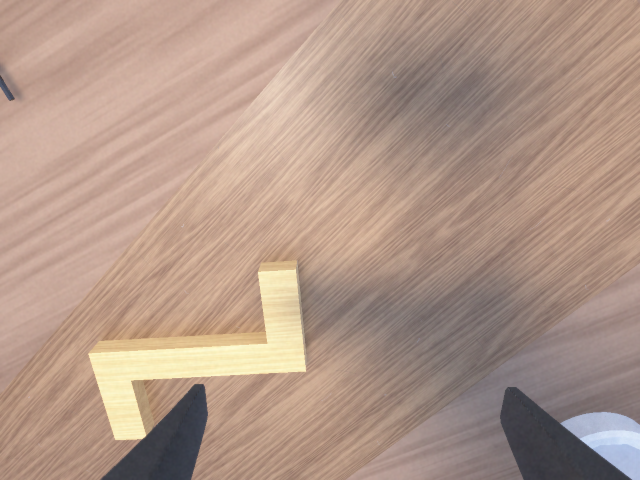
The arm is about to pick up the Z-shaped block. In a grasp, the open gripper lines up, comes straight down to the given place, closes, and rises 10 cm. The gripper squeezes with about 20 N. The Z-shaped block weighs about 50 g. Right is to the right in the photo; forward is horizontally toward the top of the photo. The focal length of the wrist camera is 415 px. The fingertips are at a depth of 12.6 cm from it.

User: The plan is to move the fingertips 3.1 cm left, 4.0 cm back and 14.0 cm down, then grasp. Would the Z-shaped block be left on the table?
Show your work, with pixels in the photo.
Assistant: Open fingertips: [221, 296] and [358, 297]
Their height above the table: 0.5 cm
Way in: clear.
The fingers overlap it by 0.9 cm from their tips.
Width at the pads: 2.4 cm
Once gripped, the pads press on it head-on.
Weight: about 50 g
Center of mass: [200, 355], 7.3 cm horizontally from the middle of where it's gripped
The pads can hold that.
Answer: No.

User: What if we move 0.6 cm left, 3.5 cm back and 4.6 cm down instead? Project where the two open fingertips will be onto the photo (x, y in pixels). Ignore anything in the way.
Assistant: [227, 390] and [433, 392]

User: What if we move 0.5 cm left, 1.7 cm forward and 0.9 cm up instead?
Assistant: [174, 374] and [509, 378]
